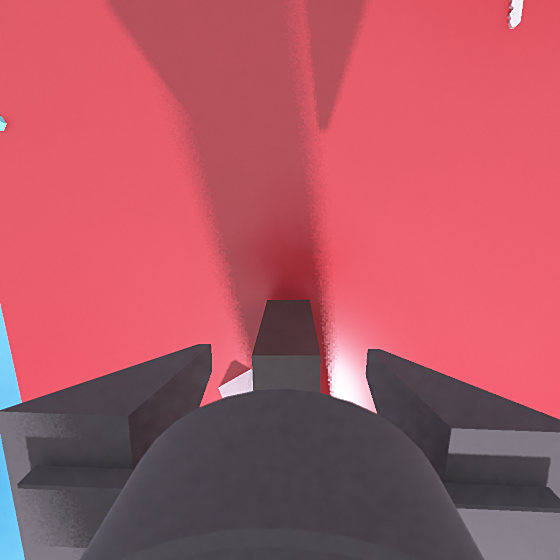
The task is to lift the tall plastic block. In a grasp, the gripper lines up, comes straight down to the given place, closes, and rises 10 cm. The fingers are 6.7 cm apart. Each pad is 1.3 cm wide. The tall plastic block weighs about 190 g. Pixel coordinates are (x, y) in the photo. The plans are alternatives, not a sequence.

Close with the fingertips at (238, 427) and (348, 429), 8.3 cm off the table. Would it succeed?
Yes.

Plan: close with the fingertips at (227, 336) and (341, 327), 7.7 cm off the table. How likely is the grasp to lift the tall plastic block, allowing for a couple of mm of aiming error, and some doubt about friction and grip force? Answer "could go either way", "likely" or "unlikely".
likely

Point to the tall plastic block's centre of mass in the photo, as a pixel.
(287, 361)

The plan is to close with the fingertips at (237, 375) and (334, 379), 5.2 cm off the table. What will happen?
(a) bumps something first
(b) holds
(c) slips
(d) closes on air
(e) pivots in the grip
b

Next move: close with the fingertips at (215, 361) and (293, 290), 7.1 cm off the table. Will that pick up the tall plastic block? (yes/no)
no

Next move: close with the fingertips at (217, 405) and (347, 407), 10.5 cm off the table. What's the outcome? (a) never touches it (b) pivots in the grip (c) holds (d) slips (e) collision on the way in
a

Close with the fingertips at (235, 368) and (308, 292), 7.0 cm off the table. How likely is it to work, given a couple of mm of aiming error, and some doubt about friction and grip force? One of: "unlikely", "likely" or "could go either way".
unlikely

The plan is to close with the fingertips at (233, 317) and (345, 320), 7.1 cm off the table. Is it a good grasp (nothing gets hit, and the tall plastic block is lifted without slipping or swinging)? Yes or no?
Yes

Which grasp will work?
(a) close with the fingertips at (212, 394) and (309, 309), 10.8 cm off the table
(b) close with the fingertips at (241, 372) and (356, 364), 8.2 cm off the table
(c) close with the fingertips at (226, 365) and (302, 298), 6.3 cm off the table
(b)
